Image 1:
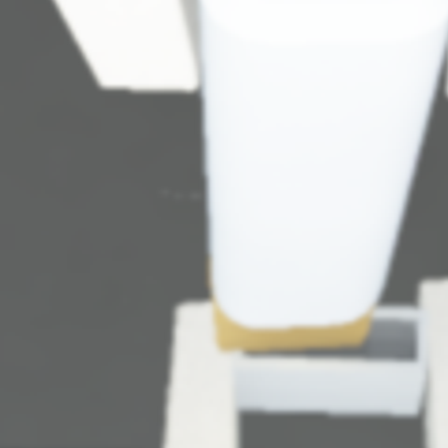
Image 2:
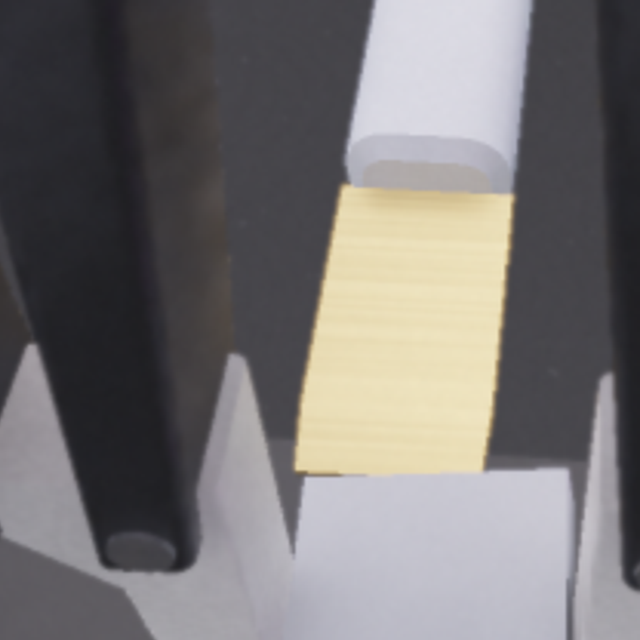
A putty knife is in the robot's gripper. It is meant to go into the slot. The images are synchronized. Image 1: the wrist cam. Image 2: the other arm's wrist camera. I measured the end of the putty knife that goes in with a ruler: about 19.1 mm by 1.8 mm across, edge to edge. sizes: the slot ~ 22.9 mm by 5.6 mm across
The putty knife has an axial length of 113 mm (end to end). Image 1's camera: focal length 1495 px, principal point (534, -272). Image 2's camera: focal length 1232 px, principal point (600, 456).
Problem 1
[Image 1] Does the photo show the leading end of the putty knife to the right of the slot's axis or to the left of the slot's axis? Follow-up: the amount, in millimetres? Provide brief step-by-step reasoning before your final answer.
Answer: Tip at (290, 345), slot at (331, 337)
Gap along the axis ≈ 1.2 mm
Pushed straight in, it lands at (290, 347)
Its miss has a component of 40.4 px left
Scale that way ≈ 7.64 px/mm
Offset = 40.4 / 7.64 = 5.3 mm
Answer: 5.3 mm left
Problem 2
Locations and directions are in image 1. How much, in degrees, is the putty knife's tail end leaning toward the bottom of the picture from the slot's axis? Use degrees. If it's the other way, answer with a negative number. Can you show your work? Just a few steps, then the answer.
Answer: Tip at (290, 345)
50 mm back along its center line: (303, 221)
If it were straight, that would be at (282, 216)
The difference has a component of 4.3 px toward the bottom of the picture
At about 9.6 px/mm, that's 4.3 / 9.6 = 0.4 mm
Its tail end leans asin(0.4 / 50) = 0° that way
Answer: 0
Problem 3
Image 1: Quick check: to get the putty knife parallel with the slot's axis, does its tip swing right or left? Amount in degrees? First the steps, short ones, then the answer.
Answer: Tip at (290, 345)
50 mm back along its center line: (303, 221)
If it were straight, that would be at (282, 216)
The difference has a component of 20.5 px right
At about 9.68 px/mm, that's 20.5 / 9.68 = 2.1 mm
Its tail end leans asin(2.1 / 50) = 2° that way, so its tip points left
Answer: 2° right
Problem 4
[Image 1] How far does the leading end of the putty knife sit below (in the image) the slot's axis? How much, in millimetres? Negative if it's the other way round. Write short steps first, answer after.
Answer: Tip at (290, 345), slot at (331, 337)
Gap along the axis ≈ 1.2 mm
Pushed straight in, it lands at (290, 347)
Its miss has a component of 11.3 px toward the bottom of the picture
Scale that way ≈ 7.96 px/mm
Offset = 11.3 / 7.96 = 1.4 mm
Answer: 1.4
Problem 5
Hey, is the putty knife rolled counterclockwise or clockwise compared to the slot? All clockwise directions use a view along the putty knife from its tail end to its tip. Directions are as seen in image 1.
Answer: Counterclockwise
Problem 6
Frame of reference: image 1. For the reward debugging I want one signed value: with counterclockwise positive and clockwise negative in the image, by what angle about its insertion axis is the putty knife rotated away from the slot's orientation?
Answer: 5°
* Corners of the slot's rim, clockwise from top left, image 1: (246, 312), (419, 318), (417, 362), (241, 357)
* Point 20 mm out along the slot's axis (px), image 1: (332, 292)
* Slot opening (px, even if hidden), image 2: (442, 493)
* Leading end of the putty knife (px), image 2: (388, 477)
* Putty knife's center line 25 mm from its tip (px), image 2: (416, 277)
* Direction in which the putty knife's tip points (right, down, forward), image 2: [-0.04, 0.86, -0.50]
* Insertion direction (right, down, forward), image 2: [0.00, 0.86, -0.51]
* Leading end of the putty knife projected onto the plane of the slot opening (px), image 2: (387, 488)
